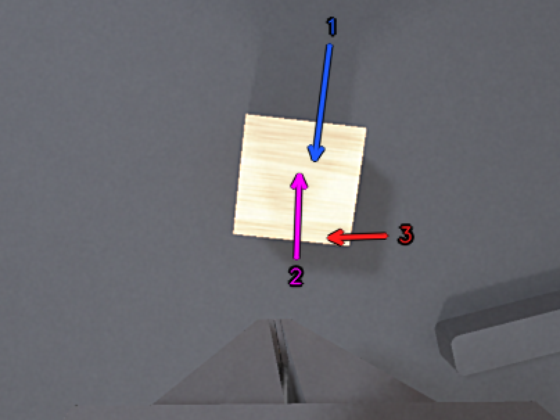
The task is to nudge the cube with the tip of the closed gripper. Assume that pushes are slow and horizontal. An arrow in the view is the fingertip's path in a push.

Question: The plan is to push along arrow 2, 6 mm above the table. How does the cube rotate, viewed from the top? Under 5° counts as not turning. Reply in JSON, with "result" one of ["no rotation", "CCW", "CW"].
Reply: {"result": "CCW"}
